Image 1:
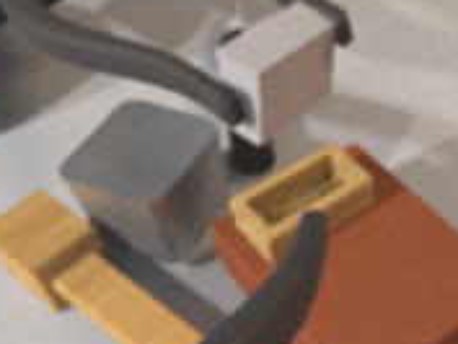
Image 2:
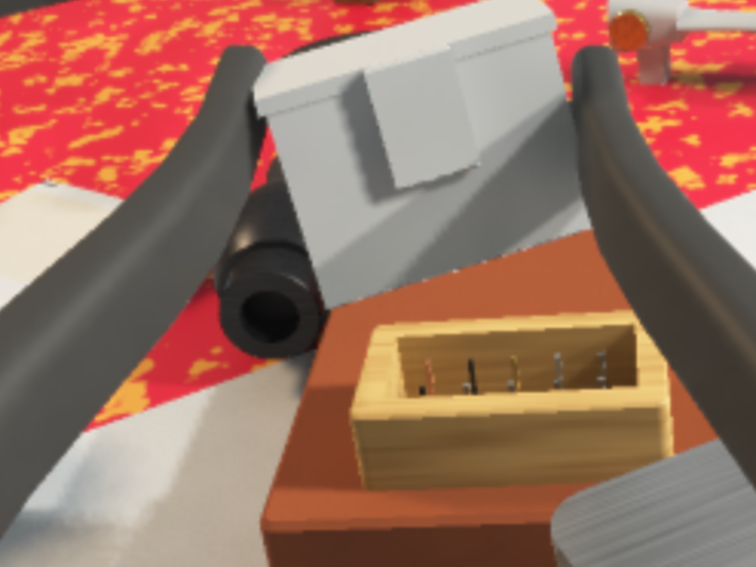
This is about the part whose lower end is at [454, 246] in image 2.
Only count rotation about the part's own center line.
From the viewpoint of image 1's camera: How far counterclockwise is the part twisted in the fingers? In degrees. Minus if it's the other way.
10

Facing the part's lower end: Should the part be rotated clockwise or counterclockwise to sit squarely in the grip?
Counterclockwise
